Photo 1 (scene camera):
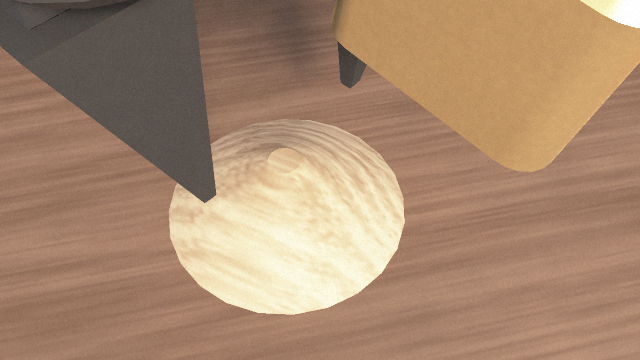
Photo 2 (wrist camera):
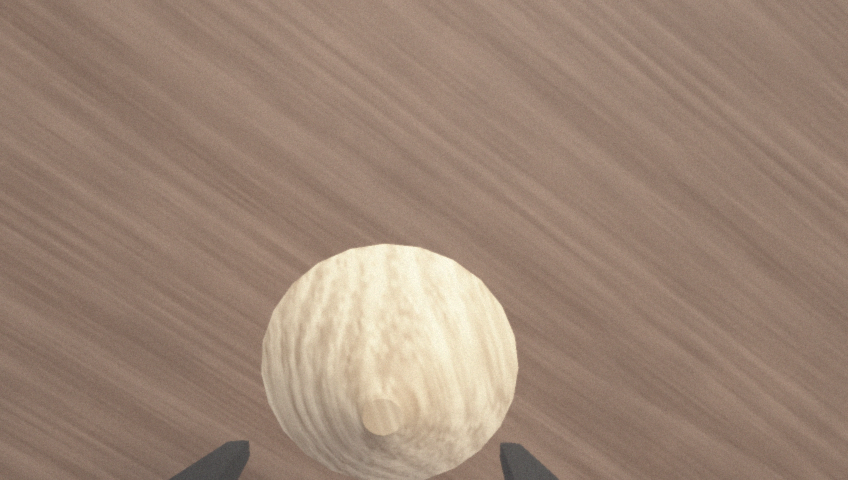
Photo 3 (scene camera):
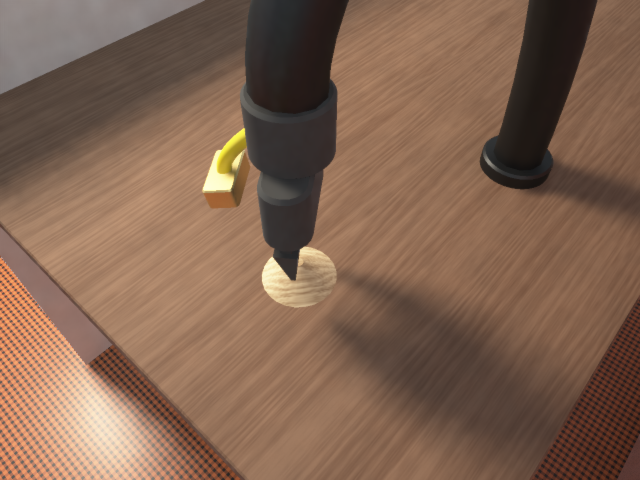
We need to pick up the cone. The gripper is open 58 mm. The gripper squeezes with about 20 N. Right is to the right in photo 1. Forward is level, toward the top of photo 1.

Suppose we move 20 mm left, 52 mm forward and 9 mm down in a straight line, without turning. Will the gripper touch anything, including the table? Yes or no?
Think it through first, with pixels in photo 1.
Path of the gripper's tip: [283, 134] to [235, 47]
Height above the table: 37 mm to 27 mm
Nothing is in the way.
Answer: No
